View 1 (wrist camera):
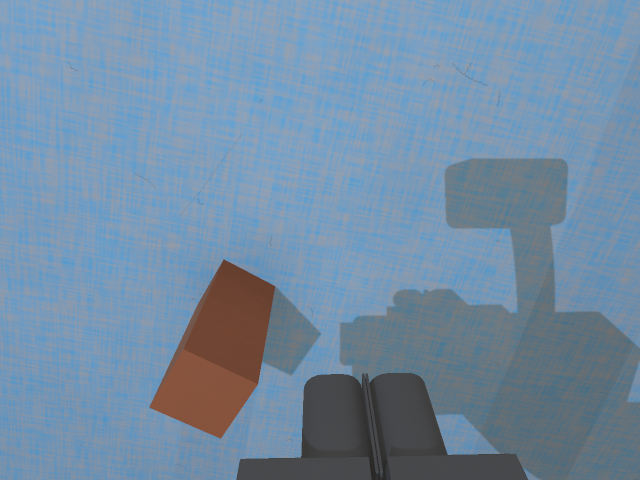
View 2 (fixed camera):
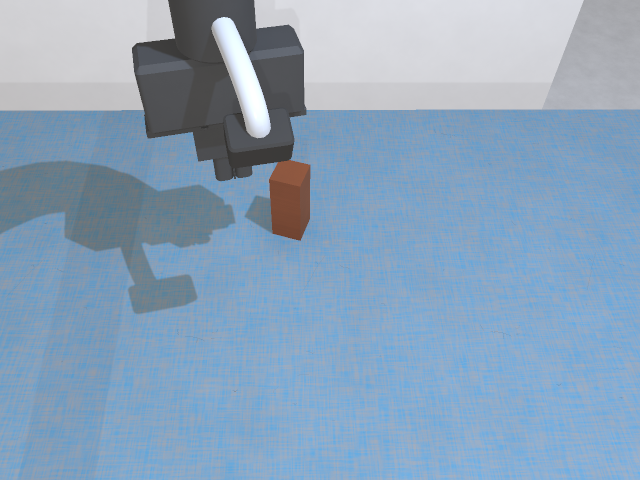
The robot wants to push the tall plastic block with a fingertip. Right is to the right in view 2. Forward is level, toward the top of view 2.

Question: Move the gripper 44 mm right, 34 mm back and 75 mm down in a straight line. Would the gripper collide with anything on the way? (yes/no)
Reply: no
